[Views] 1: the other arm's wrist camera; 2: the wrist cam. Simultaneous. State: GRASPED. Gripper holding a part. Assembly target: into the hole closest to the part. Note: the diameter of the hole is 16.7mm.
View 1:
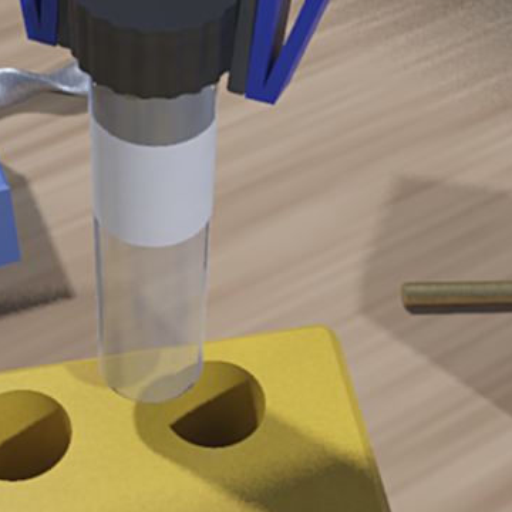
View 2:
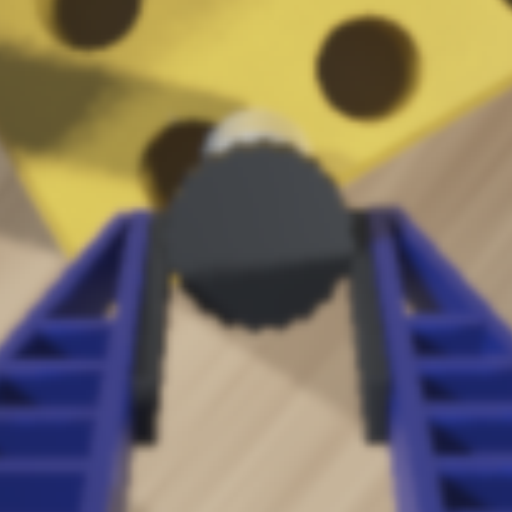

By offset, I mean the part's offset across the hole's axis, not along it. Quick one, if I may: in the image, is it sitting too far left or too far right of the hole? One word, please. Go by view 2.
right
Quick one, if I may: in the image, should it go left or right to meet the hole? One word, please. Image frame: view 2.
left
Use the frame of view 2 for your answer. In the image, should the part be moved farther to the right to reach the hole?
No
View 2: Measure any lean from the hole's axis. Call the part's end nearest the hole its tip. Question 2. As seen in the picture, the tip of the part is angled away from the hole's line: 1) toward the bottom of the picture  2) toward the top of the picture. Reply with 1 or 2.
2
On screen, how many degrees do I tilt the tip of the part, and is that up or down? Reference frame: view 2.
4°, down
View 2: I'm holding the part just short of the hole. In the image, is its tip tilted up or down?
Up
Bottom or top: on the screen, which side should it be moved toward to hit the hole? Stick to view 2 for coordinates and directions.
bottom
